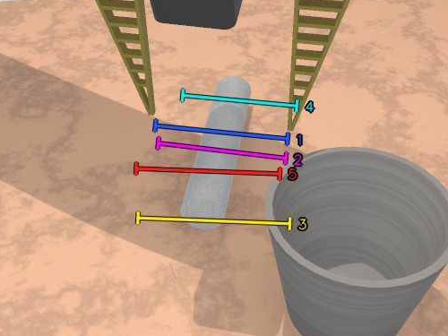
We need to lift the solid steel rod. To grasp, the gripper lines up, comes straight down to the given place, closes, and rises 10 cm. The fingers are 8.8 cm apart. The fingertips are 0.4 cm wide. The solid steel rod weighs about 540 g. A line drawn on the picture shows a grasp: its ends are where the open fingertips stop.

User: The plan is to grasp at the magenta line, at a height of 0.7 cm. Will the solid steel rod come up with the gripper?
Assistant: Yes.
